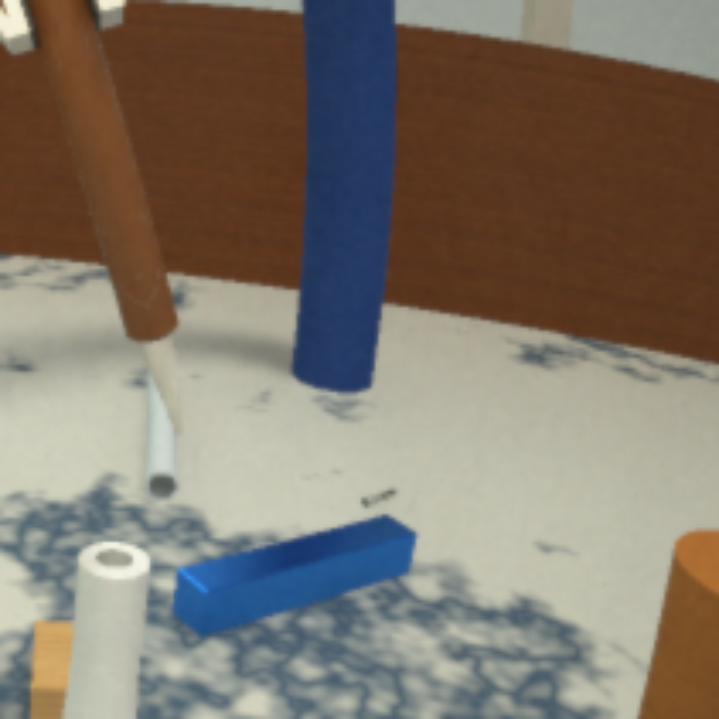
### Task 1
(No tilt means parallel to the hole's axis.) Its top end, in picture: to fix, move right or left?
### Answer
right
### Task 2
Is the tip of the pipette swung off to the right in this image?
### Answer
Yes.
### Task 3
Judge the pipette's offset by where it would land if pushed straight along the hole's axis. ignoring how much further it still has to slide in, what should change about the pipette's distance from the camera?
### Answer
make it farther
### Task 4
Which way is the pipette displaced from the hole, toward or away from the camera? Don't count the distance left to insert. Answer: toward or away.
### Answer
toward
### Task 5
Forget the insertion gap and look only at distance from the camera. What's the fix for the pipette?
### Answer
Move it away from the camera.
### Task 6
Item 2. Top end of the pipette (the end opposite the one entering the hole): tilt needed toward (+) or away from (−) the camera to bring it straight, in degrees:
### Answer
-5°
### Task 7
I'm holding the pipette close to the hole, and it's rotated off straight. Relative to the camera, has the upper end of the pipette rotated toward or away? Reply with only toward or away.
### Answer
toward
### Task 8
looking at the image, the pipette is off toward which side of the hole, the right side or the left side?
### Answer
the right side
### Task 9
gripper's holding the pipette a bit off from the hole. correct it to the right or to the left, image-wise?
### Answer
to the left
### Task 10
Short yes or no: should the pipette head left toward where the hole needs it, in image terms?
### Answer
Yes
